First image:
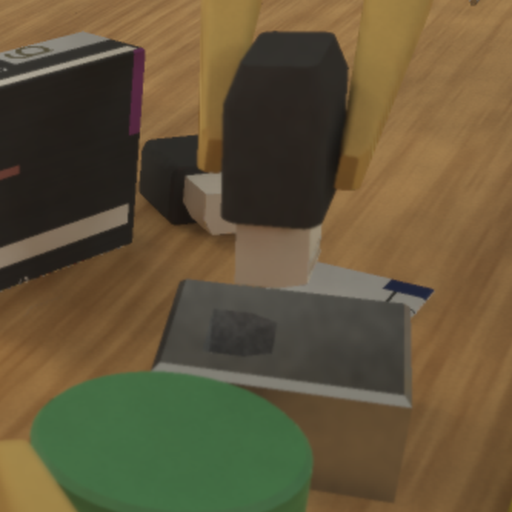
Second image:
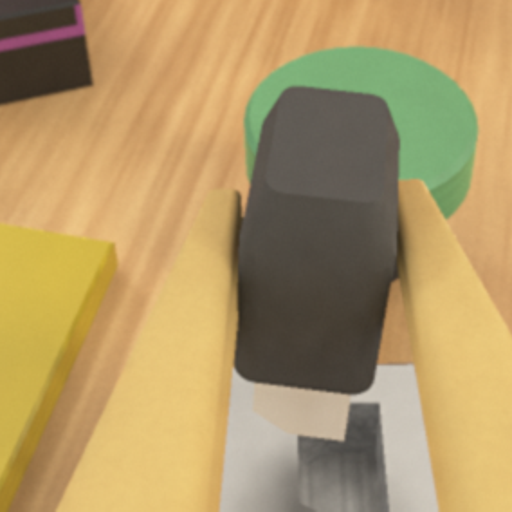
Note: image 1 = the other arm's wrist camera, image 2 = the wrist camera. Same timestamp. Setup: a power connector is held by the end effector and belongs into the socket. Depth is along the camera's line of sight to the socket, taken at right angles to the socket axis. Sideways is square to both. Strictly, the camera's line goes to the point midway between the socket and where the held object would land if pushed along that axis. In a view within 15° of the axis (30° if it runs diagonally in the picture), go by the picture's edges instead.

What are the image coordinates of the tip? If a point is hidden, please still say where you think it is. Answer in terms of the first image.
(279, 266)

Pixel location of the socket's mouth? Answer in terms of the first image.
(241, 333)

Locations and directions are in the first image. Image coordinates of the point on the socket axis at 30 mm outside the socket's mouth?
(260, 170)

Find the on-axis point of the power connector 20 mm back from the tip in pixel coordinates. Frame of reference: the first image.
(283, 153)

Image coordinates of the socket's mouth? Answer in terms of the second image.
(341, 459)

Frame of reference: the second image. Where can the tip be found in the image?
(303, 378)

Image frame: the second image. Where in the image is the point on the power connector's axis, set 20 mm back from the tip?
(316, 260)

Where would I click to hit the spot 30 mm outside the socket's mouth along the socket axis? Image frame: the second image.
(347, 306)

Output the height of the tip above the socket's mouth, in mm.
14

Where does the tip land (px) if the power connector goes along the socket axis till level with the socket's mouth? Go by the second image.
(303, 445)

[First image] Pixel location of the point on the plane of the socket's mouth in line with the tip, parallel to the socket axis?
(269, 342)

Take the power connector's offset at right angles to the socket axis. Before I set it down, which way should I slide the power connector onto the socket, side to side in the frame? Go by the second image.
Right

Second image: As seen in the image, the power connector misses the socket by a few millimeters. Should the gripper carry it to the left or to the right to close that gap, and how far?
To the right, 5 mm

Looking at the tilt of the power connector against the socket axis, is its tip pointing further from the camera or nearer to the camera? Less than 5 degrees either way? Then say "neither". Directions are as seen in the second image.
neither

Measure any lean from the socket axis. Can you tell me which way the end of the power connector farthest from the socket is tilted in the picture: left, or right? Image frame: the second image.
Right

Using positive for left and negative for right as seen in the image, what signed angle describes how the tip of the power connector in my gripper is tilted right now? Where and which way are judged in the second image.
4°

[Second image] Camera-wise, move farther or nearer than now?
Nearer

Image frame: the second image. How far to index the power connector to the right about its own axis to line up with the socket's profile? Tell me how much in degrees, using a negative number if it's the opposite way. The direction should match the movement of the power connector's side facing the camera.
+7

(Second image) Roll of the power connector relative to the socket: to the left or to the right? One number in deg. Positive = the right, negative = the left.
-7

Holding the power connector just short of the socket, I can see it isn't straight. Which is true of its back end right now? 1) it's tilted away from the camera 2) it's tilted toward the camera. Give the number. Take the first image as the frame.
2

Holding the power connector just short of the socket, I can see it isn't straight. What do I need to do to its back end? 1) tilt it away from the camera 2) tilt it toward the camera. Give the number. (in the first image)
1
